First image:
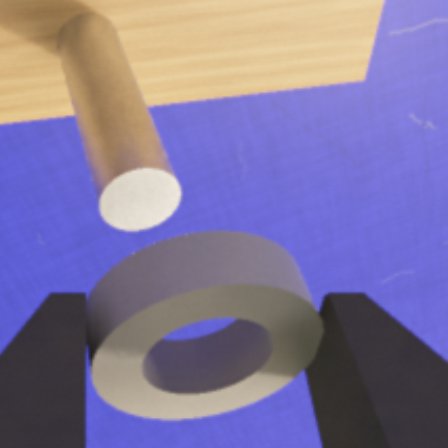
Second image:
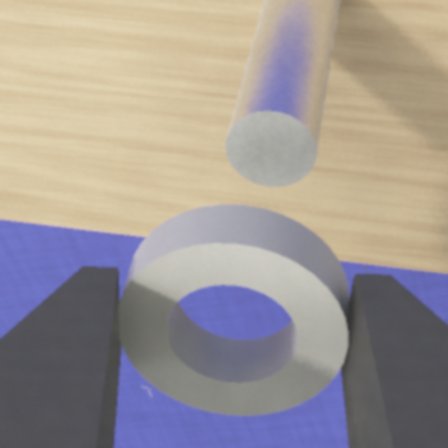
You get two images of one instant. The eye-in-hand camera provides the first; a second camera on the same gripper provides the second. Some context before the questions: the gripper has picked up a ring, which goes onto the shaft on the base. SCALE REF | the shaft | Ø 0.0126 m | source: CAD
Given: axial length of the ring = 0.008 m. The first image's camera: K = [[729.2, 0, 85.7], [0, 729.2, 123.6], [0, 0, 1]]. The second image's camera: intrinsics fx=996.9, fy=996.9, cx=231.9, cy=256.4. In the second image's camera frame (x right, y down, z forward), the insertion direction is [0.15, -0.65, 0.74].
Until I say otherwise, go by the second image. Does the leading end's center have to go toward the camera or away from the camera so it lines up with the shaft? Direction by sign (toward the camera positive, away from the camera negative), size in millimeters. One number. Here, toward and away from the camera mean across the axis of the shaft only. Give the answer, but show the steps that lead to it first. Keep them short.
The second image: leading end at (238, 293), shaft at (270, 150)
The first image: leading end at (191, 303), shaft at (140, 200)
Let g be the gap along the axis, d the offset away from the second image's camera, and s the offset to the right in the second image
s ≈ -0.3 mm
In the second image it looks 17.8 mm out along the axis: 0.58 g + 0.81 d = 17.8
In the first image it looks 13.8 mm out along the axis: 0.71 g - 0.66 d - 0.26 s = 13.8
Solving: g = 23.9 mm, d = 4.9 mm
Final answer: 4.9
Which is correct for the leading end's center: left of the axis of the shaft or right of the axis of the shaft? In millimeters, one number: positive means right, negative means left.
-0.3
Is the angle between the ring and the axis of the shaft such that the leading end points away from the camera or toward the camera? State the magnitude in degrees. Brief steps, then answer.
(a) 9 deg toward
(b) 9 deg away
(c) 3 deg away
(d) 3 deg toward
If it were straight, the ring would be seen about 44° from end-on
It's seen about 41° from end-on
Its tail end leans 44 - 41 = 3° toward the camera, so its leading end points away from the camera
Final answer: c
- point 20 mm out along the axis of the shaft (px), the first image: (174, 304)
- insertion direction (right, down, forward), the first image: [-0.17, -0.60, 0.79]
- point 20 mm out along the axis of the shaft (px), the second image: (251, 244)
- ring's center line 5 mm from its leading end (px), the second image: (233, 320)
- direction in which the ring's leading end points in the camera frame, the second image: [0.11, -0.62, 0.78]
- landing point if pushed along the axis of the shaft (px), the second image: (263, 177)
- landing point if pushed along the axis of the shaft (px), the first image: (146, 176)
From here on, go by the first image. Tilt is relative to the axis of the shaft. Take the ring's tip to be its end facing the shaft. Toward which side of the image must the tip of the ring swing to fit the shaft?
Left
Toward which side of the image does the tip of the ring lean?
Right
